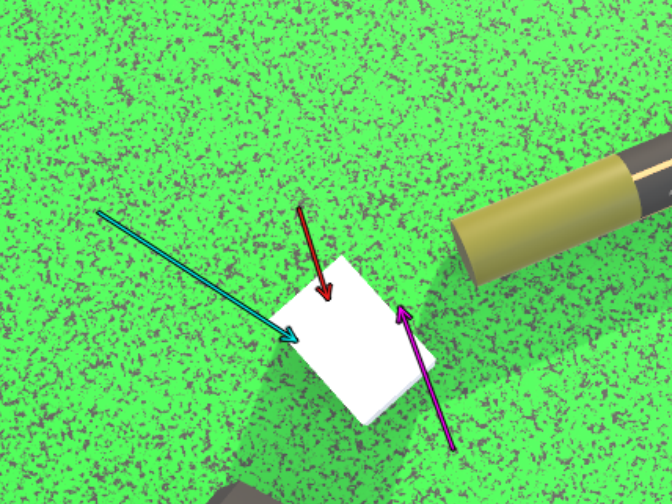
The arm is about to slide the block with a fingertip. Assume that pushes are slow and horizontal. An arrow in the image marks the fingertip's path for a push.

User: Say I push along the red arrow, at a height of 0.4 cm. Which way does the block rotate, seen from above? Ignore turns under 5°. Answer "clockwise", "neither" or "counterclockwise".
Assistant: neither
